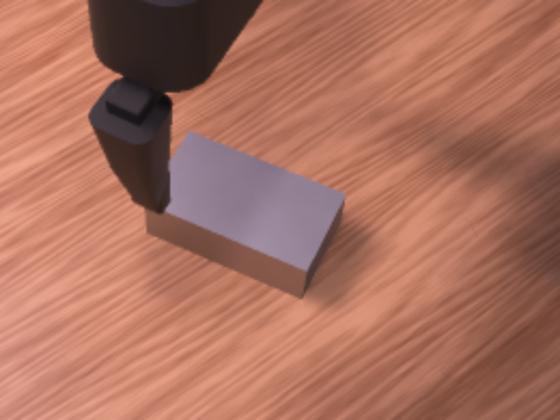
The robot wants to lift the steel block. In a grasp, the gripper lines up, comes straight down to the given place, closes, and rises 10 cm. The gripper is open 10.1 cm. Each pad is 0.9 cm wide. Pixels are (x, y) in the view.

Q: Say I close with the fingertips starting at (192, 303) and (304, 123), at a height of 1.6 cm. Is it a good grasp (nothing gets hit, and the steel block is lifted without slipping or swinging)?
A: Yes.
